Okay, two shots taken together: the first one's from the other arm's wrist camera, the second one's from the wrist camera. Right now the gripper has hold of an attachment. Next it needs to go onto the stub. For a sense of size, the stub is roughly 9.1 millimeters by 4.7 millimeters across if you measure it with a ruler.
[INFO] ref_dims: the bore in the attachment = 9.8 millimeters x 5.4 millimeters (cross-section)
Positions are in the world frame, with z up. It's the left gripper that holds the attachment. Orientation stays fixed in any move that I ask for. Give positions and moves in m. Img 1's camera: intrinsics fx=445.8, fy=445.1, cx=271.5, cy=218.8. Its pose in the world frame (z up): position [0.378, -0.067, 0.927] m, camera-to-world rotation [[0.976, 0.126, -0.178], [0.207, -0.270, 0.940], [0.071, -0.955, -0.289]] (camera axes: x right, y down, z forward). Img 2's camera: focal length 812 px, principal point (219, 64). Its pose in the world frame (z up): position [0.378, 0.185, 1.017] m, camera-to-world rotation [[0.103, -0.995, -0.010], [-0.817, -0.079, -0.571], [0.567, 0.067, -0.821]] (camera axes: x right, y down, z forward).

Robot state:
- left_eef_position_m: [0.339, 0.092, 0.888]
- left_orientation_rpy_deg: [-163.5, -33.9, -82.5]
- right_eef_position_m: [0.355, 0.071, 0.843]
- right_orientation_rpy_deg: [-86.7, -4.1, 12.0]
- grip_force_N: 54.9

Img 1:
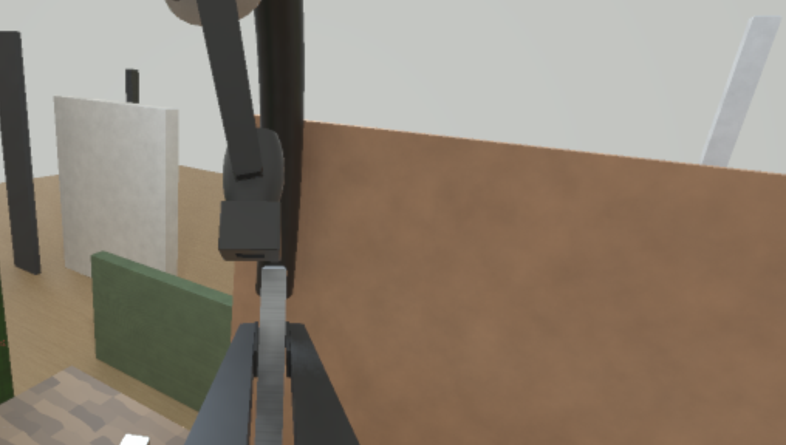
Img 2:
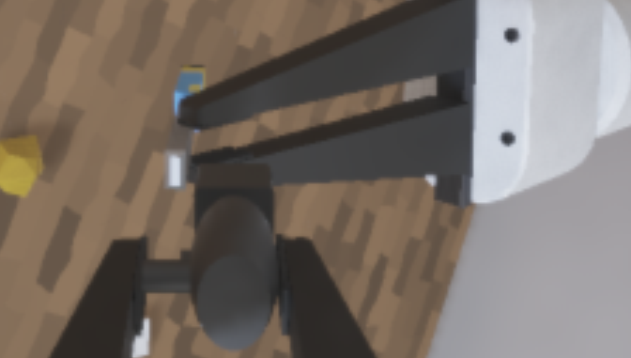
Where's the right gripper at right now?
[0.355, 0.071, 0.843]
